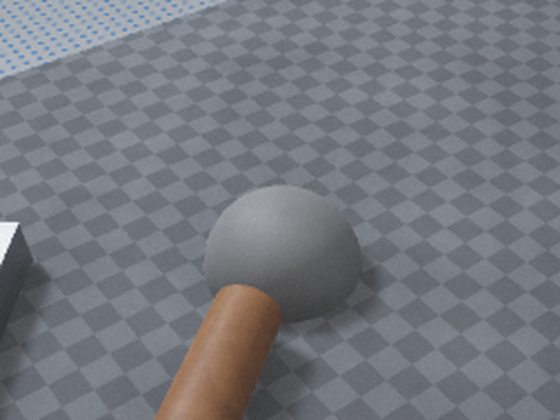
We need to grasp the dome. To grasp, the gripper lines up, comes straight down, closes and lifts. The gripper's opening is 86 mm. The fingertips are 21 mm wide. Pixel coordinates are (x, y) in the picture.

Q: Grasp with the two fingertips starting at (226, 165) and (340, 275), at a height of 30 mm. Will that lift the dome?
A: No
